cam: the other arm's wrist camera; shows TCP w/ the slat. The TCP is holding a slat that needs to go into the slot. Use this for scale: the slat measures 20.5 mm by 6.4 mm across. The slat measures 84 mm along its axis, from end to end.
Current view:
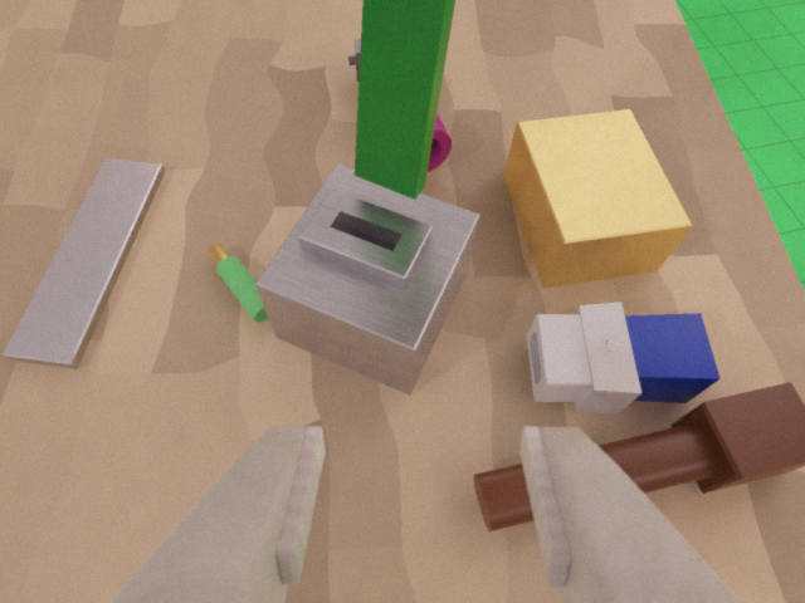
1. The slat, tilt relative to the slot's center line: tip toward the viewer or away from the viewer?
Toward
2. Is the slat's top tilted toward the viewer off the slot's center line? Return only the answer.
No
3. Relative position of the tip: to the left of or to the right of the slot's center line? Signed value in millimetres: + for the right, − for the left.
7.3
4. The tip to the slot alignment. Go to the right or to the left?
Left
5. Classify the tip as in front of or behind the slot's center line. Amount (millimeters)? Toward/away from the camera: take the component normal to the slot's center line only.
Behind, 13.0 mm
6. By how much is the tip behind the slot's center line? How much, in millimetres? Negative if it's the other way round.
13.0
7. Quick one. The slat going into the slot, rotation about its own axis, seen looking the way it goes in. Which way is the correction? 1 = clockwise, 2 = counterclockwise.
2
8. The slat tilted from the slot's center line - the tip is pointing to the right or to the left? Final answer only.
Left
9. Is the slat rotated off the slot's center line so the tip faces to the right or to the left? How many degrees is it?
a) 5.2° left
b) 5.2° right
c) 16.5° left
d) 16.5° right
a
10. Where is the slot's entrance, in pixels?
(366, 230)
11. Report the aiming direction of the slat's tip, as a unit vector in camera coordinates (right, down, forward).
[-0.10, 0.66, 0.75]
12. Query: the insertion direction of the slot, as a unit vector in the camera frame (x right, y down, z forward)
[-0.02, 0.49, 0.87]
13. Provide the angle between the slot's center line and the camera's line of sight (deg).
36.6°
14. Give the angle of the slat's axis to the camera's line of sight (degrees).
53.3°
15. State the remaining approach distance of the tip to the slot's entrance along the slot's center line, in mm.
6.4 mm
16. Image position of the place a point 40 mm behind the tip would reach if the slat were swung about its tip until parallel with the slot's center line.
(389, 69)
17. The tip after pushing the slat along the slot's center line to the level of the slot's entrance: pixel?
(389, 196)
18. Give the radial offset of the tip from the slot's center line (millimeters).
14.9 mm
